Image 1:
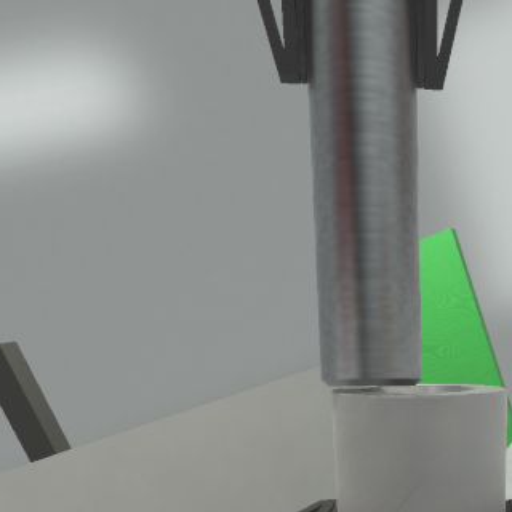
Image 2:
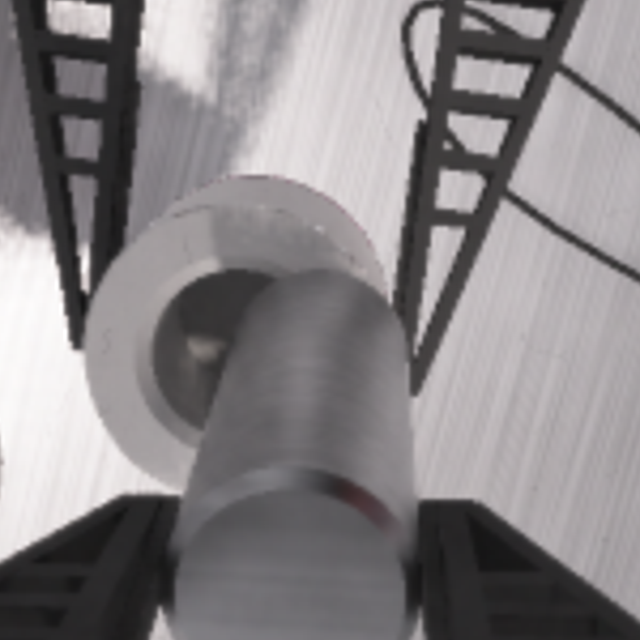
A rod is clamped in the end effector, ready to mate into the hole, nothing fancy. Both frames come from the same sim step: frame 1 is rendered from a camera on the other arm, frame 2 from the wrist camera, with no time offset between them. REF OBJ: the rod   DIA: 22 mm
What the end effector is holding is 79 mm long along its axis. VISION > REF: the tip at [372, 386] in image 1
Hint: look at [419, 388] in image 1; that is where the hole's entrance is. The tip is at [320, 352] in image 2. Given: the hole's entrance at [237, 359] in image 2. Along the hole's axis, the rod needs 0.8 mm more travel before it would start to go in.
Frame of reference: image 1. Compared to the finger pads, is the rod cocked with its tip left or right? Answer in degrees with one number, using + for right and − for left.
0
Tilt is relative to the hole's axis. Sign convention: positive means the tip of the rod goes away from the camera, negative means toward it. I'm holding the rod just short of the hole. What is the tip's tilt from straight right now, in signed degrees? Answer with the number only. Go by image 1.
-4
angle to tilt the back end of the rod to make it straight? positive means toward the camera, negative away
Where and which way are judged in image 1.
+4°
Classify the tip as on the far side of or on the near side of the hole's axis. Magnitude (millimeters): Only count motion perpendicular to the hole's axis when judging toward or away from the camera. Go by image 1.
near side, 2 mm
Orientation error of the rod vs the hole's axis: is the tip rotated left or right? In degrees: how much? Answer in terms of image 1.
0°
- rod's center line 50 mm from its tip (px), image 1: [364, 139]
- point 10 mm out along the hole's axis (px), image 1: [418, 342]
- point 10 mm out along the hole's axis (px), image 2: [231, 374]
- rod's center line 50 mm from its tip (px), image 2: [304, 481]
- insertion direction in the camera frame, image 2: [-0.01, -0.28, 0.96]
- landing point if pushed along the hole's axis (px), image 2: [320, 351]
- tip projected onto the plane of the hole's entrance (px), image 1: [372, 389]
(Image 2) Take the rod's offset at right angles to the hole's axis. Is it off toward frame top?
Yes
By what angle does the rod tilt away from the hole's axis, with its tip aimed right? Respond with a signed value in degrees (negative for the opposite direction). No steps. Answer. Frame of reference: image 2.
0
